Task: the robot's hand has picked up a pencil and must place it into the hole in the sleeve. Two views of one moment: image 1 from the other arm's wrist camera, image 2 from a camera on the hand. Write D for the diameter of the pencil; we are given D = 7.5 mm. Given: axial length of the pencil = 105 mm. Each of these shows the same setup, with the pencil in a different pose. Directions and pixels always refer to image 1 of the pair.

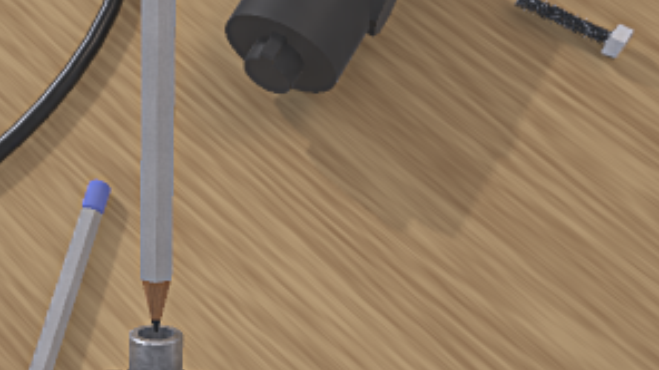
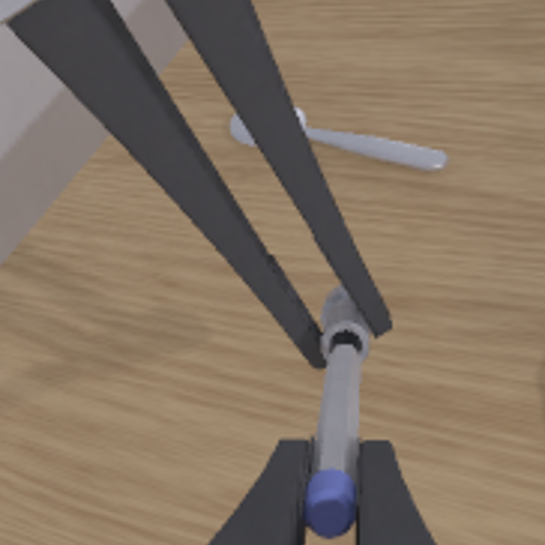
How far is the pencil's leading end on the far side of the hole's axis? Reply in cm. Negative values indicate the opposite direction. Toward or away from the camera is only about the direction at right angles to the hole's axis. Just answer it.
0.00
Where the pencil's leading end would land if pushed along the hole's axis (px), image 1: (155, 333)
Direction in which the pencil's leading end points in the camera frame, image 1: [-0.01, 0.96, 0.30]

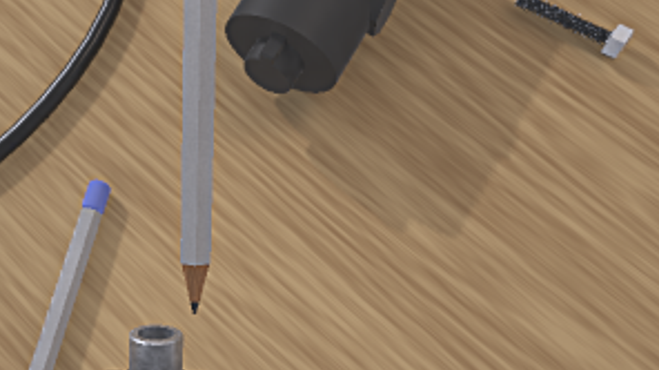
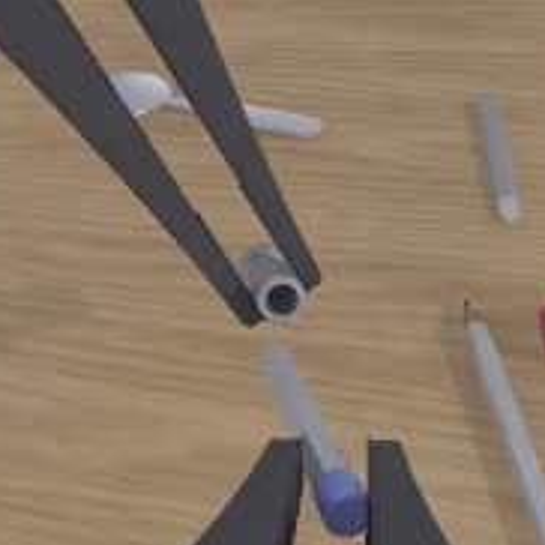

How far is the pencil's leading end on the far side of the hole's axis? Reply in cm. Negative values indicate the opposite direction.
+0.74
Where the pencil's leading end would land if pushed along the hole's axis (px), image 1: (194, 322)
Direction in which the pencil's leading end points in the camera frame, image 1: [0.00, 0.95, 0.30]

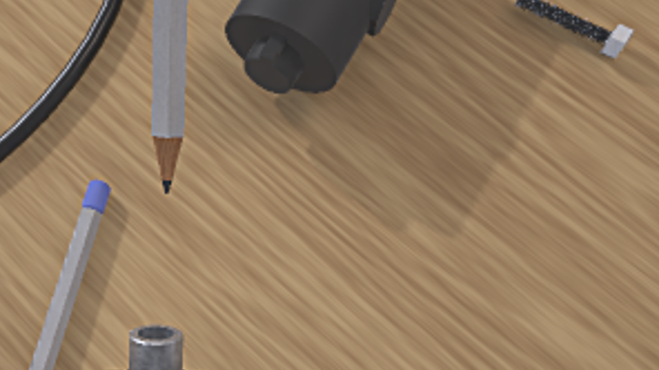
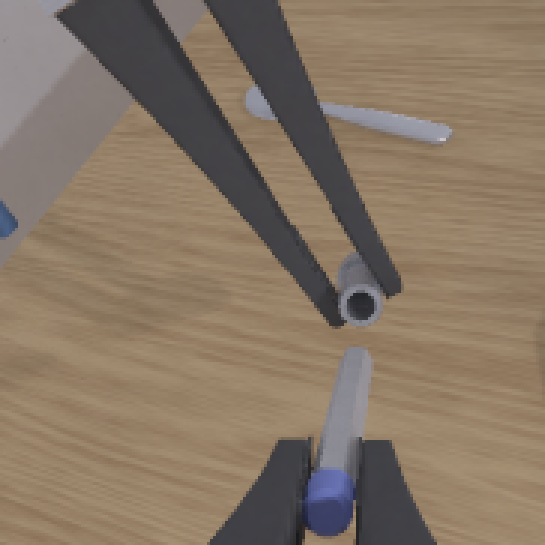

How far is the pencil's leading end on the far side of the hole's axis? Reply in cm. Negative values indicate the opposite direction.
+0.29
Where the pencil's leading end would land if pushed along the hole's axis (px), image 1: (165, 328)
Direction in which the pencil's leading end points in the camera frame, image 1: [-0.02, 0.94, 0.34]

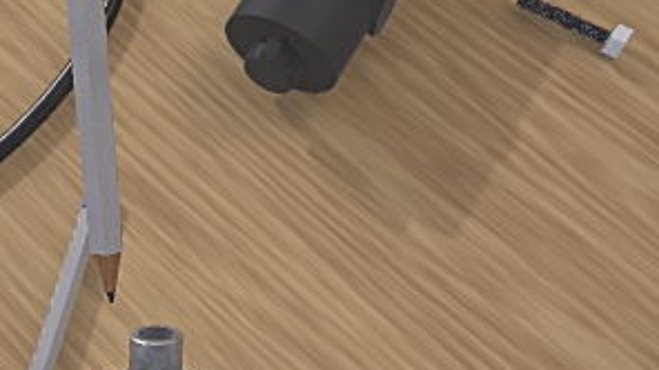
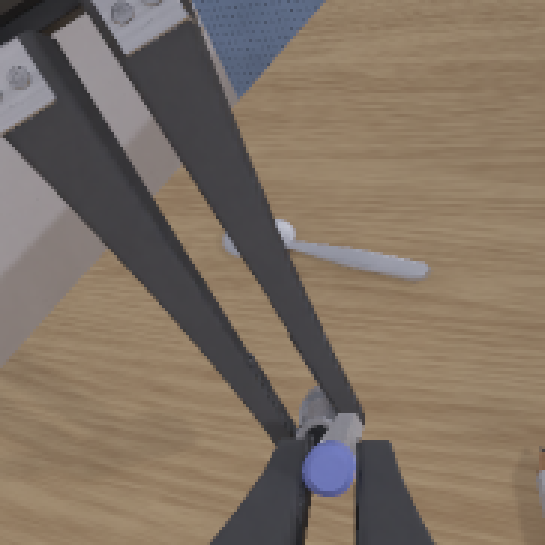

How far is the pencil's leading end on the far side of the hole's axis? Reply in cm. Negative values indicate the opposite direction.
-0.06
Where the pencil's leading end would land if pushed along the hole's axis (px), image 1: (111, 334)
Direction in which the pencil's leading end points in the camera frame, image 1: [0.05, 0.92, 0.40]
